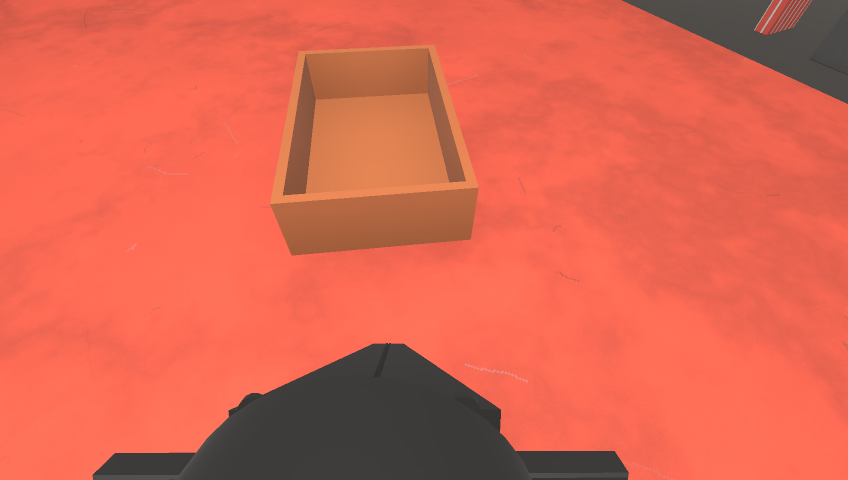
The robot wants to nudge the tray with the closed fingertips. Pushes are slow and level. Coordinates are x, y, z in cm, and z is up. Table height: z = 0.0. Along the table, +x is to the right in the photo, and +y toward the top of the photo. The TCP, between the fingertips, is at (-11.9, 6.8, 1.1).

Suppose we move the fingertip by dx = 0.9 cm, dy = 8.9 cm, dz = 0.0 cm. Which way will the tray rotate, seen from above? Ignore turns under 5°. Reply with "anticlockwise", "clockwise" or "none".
anticlockwise

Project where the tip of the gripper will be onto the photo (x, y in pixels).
(418, 173)

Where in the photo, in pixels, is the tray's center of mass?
(374, 141)

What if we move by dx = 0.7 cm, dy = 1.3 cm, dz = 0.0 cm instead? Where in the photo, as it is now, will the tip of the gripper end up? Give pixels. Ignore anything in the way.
(411, 322)
